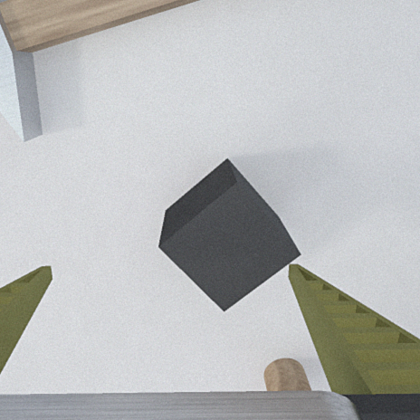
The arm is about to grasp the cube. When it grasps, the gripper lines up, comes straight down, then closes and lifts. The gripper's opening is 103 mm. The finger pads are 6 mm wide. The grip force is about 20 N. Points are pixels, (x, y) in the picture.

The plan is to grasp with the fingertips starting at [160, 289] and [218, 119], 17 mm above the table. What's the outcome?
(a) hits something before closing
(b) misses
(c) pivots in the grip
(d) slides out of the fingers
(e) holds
d
